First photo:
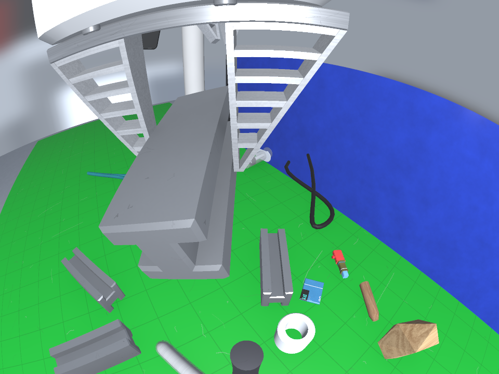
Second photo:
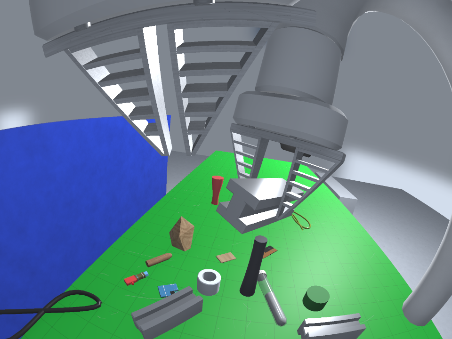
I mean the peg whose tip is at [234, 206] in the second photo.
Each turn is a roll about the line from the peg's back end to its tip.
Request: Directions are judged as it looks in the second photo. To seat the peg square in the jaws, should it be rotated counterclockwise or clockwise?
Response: Counterclockwise
